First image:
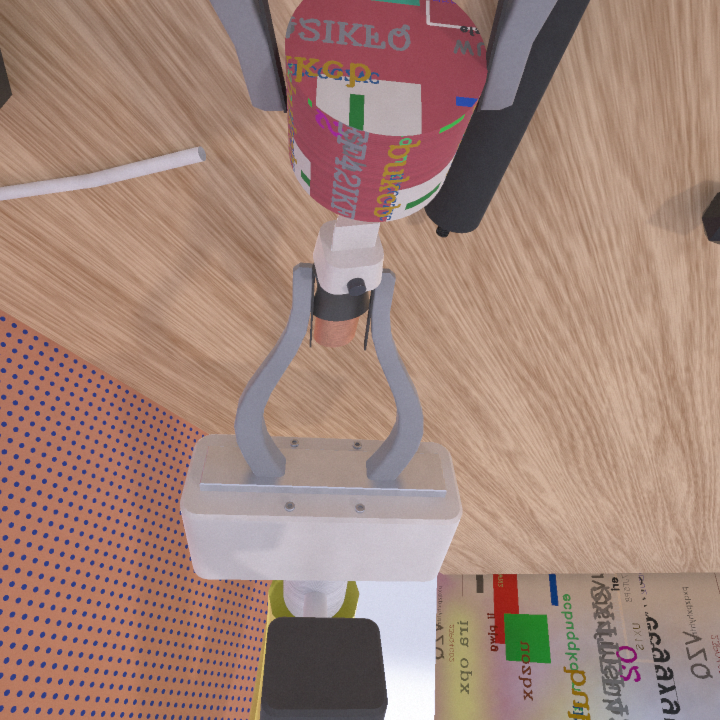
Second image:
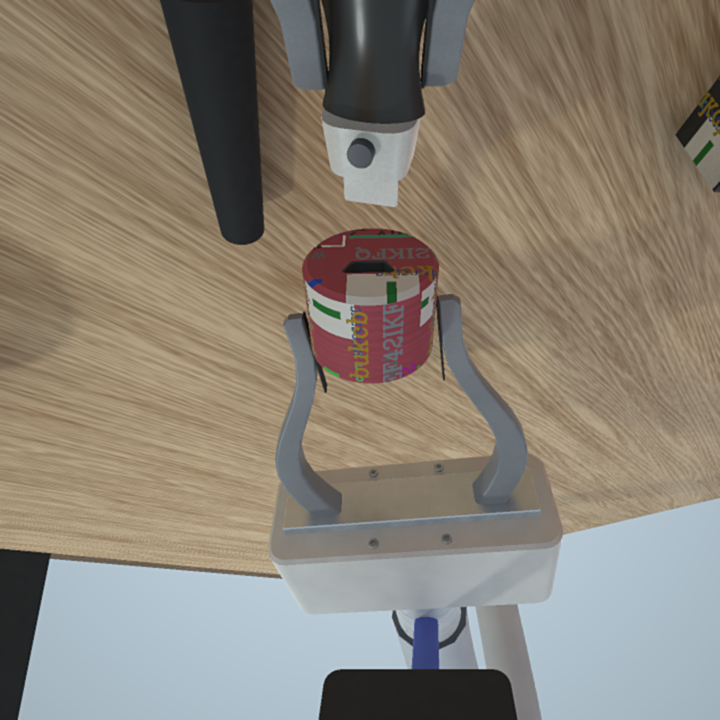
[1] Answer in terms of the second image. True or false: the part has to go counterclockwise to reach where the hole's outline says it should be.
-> True.
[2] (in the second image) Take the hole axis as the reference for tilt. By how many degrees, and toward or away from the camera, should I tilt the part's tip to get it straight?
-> 8.8 degrees, toward the camera.
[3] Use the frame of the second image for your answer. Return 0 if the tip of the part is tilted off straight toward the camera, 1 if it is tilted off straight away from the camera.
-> 1
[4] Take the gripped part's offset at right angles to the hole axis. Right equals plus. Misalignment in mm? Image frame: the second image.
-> 1.6 mm
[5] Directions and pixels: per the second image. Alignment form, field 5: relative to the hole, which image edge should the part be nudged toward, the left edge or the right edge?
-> Left edge
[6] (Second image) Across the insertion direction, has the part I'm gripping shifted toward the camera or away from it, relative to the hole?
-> It has shifted toward the camera.
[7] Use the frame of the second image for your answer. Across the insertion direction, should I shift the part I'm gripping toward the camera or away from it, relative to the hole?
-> I should shift it away from the camera.
